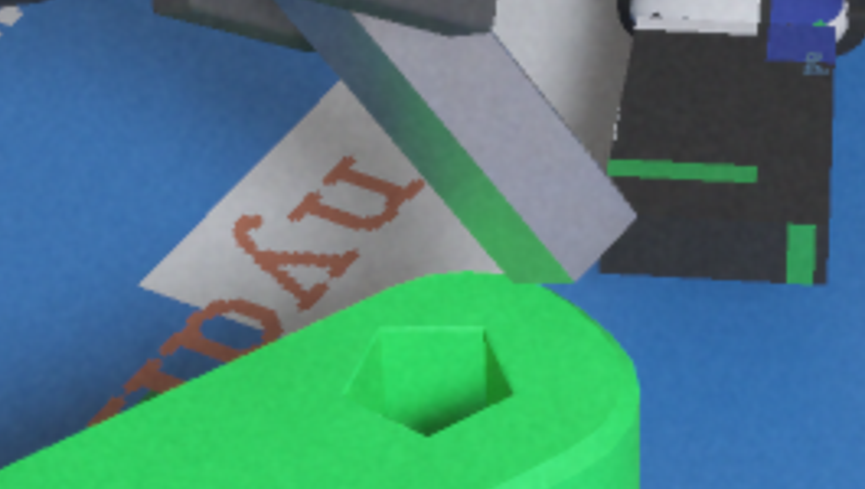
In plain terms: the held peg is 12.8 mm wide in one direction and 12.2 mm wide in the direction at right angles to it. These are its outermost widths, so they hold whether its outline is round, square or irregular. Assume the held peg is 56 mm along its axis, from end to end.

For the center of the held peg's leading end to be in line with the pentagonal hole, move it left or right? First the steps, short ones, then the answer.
Tip at (574, 236), pentagonal hole at (429, 375)
Gap along the axis ≈ 3.5 mm
Pushed straight in, it lands at (575, 267)
Its miss has a component of 149.5 px right
Scale that way ≈ 11.75 px/mm
Offset = 149.5 / 11.75 = 12.7 mm
=> Left
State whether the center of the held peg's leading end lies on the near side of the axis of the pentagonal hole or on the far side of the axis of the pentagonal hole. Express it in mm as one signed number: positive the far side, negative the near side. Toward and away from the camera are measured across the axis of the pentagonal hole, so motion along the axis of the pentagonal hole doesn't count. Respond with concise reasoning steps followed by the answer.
Tip at (574, 236), pentagonal hole at (429, 375)
Gap along the axis ≈ 3.5 mm
Pushed straight in, it lands at (575, 267)
Its miss has a component of 102.5 px to the far side
Scale that way ≈ 7.63 px/mm
Offset = 102.5 / 7.63 = 13.4 mm
=> +13.4
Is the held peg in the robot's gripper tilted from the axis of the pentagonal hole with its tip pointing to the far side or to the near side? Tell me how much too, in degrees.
Near side, 5°
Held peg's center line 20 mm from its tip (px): (441, 73)
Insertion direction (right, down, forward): [0.00, 0.73, 0.69]
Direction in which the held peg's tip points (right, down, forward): [0.54, 0.64, 0.55]
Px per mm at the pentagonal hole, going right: 12.0
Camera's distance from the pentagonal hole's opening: 30.4 cm
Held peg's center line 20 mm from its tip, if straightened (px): (570, 47)
